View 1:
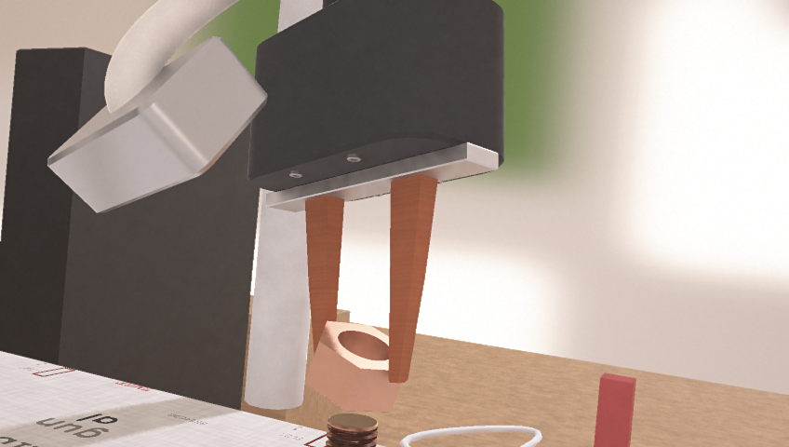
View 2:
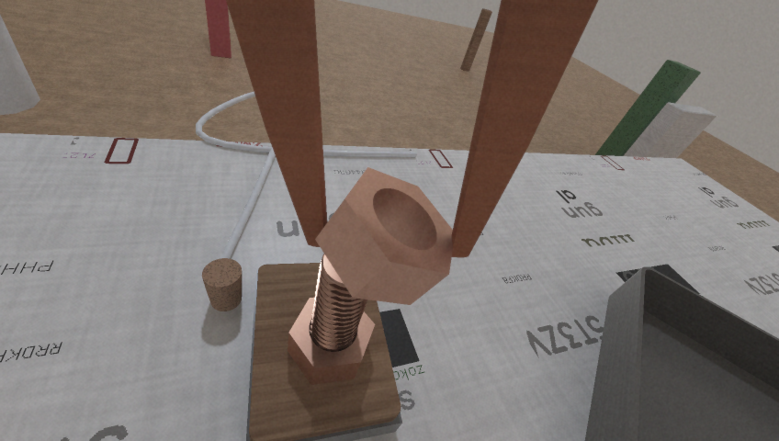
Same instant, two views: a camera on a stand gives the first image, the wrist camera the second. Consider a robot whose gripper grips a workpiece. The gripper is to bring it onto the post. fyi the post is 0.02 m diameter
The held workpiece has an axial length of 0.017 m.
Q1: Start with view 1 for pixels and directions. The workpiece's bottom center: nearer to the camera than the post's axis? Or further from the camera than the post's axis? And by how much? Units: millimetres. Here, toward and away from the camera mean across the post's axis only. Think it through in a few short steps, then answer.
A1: View 1: bottom at (350, 385), post at (353, 420)
View 2: bottom at (372, 252), post at (349, 262)
Let g be the gap along the axis, d the offset away from view 1's camera, and s the offset to the right in view 1
s ≈ -2.1 mm
In view 1 it looks 12.2 mm out along the axis: 0.96 g + 0.29 d = 12.2
In view 2 it looks 5.9 mm across the axis (right is positive): -0.78 d + 0.63 s = 5.9
Solving: g = 15.5 mm, d = -9.3 mm
=> 9.3 mm nearer
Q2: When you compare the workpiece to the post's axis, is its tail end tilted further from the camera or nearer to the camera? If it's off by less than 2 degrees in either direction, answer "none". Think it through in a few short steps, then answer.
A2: If it were straight, the workpiece would be seen about 76° from end-on
It's seen about 62° from end-on
Its tail end leans 76 - 62 = 14° nearer to the camera, so its bottom points further from the camera
=> nearer
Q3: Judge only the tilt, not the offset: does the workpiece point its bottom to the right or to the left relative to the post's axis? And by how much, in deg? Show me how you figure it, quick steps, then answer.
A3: Bottom at (350, 385)
10 mm back along its center line: (359, 362)
If it were straight, that would be at (353, 358)
The difference has a component of 6.4 px to the right
At about 2.75 px/mm, that's 6.4 / 2.75 = 2.3 mm
Its tail end leans asin(2.3 / 10) = 13° that way, so its bottom points to the left
=> 13 degrees left
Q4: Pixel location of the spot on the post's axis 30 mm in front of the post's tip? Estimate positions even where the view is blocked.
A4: (360, 341)
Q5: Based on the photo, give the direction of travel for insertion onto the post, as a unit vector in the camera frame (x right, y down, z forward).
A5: [-0.09, 1.00, 0.01]
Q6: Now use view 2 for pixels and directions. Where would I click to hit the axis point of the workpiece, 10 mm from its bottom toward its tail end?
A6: (391, 233)
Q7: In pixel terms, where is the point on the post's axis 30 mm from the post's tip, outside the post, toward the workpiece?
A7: (366, 195)
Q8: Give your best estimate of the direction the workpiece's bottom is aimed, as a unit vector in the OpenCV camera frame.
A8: [-0.55, 0.61, 0.57]
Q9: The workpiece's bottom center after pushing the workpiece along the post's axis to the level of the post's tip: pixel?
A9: (363, 283)
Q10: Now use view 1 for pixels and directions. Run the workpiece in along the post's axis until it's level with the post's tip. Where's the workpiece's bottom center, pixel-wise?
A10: (347, 427)
